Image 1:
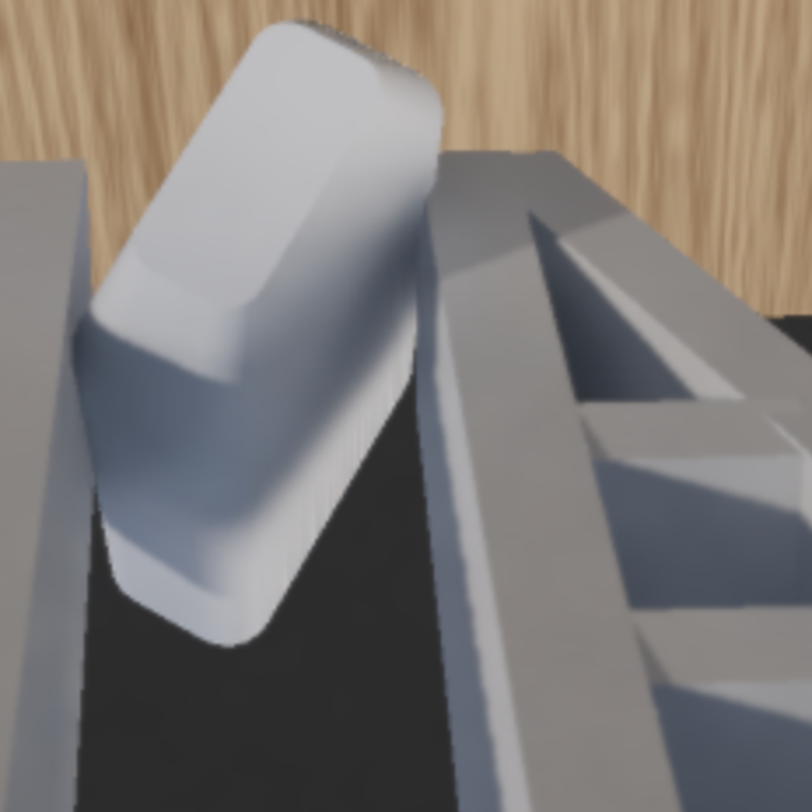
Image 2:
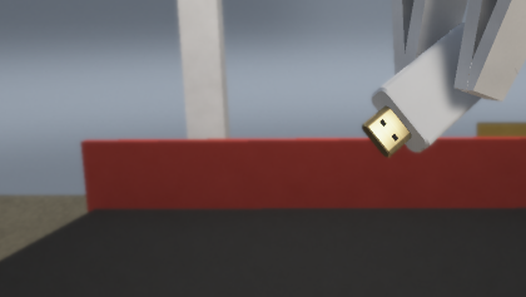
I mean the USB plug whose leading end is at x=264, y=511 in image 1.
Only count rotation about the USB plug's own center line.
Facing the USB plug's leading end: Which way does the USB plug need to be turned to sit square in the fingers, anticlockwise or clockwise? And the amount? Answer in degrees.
31° clockwise

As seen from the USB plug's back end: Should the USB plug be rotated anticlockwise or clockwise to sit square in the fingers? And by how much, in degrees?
31° anticlockwise
